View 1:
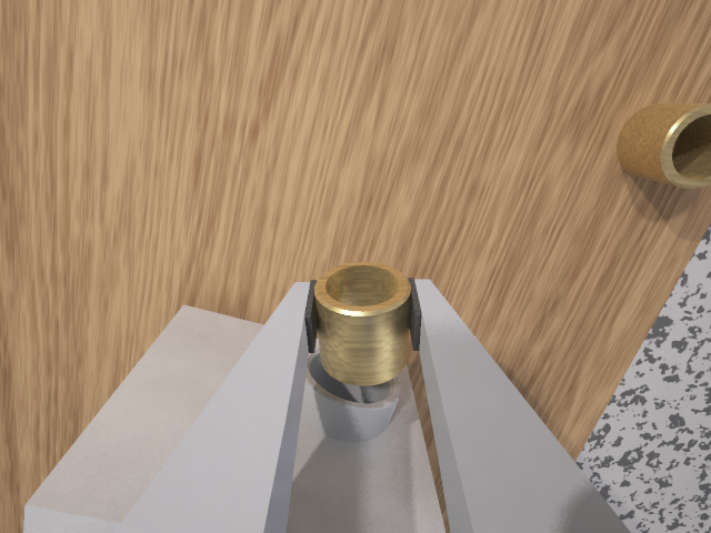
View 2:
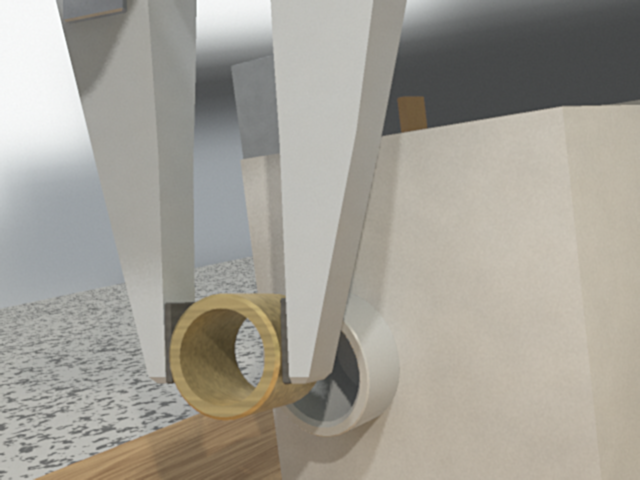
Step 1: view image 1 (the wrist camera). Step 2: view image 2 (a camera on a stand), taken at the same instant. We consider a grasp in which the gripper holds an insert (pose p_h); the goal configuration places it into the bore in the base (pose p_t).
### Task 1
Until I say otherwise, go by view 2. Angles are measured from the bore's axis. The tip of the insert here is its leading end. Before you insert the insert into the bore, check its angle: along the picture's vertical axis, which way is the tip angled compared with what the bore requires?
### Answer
Down
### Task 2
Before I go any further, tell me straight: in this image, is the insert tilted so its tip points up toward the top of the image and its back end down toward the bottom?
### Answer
No
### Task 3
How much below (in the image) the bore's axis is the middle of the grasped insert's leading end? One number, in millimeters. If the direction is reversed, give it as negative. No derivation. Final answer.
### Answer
-7.8
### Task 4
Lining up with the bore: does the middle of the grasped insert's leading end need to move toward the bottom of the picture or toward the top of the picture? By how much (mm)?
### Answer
Down, 7.8 mm
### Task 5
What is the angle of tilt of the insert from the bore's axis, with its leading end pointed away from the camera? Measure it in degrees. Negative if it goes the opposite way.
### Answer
21
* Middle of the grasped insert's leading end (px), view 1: (363, 353)
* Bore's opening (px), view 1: (351, 372)
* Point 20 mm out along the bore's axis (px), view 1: (368, 322)
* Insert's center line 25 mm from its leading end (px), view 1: (362, 287)
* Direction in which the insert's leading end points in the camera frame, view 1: [0.03, 0.86, 0.51]
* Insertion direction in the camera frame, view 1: [-0.29, 0.89, 0.34]
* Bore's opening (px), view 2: (312, 368)
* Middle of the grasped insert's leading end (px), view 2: (273, 349)
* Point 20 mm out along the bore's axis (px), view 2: (258, 389)
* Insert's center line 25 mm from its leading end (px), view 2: (223, 356)
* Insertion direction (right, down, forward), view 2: [0.64, -0.13, 0.75]
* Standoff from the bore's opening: 13.2 mm
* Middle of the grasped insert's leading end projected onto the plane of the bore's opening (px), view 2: (308, 338)
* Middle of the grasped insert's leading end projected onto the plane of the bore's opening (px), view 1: (351, 386)
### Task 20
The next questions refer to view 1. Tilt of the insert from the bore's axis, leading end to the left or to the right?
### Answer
Right
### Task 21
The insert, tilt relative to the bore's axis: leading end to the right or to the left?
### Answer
Right
